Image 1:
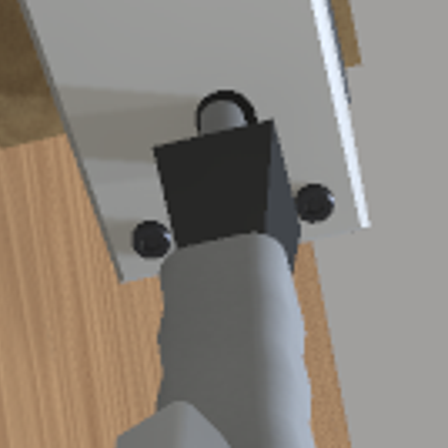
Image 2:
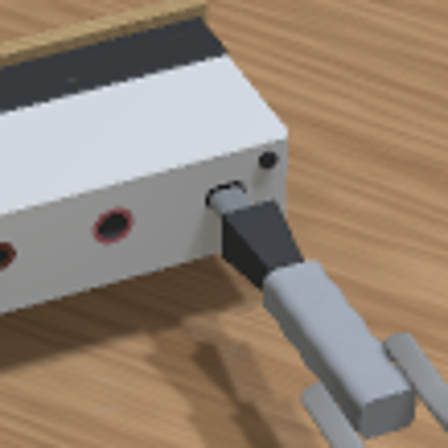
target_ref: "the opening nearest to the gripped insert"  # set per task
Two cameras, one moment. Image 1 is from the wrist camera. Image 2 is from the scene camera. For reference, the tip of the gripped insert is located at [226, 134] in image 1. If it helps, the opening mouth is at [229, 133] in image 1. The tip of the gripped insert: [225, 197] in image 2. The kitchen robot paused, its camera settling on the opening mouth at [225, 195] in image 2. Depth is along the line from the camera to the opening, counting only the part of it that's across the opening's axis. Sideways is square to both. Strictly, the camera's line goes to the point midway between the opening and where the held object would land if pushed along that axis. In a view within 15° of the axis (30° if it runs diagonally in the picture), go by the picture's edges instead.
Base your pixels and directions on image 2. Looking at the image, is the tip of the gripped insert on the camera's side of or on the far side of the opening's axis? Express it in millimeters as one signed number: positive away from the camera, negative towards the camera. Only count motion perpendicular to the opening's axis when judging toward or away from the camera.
+0.3
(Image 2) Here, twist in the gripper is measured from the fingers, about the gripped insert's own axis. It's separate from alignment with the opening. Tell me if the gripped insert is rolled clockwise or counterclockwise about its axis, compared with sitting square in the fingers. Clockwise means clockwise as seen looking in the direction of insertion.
clockwise
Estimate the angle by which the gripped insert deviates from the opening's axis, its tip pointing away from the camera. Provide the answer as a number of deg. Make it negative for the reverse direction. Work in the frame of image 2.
0
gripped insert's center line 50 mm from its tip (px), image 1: [237, 414]
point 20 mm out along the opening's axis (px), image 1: [233, 228]
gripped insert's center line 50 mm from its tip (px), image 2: [326, 332]
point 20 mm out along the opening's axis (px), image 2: [264, 247]
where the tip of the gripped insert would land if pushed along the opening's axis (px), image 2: [224, 196]
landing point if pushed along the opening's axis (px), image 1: [226, 134]
